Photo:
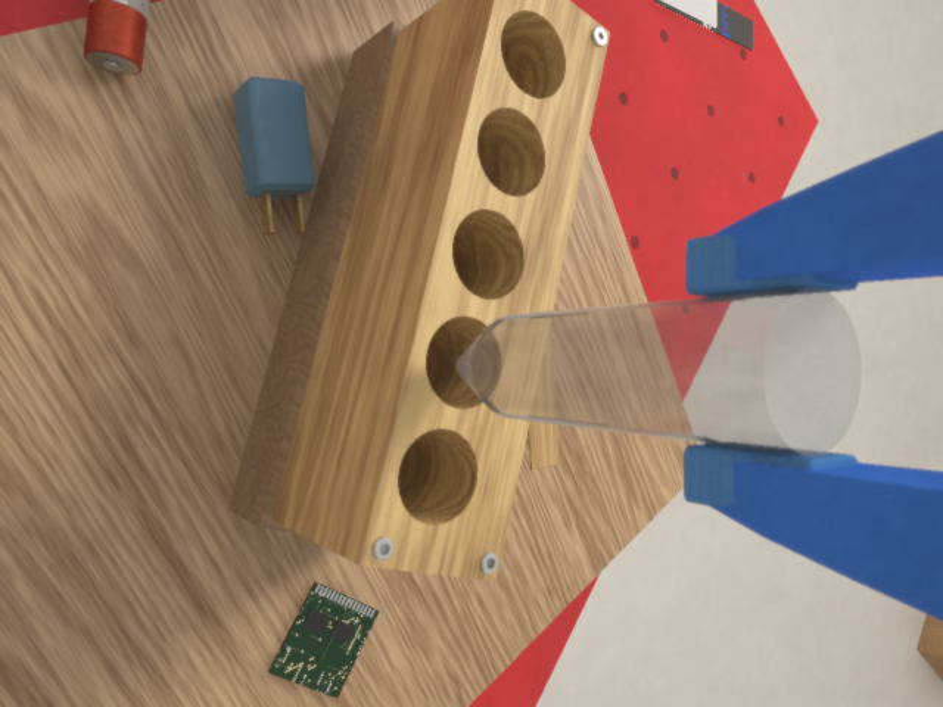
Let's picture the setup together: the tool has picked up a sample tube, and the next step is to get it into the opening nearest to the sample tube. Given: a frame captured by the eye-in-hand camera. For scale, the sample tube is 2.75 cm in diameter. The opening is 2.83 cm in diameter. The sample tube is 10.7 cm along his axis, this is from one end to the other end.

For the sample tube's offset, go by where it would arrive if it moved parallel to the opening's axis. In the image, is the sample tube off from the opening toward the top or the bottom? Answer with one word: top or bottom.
bottom

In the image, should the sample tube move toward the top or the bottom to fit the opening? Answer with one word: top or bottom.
top

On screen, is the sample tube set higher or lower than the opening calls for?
lower

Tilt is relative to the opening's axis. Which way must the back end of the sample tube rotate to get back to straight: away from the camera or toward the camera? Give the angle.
Away from the camera, 4°

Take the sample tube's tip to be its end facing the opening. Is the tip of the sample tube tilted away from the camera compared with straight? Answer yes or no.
yes

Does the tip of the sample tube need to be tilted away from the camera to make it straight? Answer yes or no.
no

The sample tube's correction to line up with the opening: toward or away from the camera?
Away

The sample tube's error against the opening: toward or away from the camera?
Toward
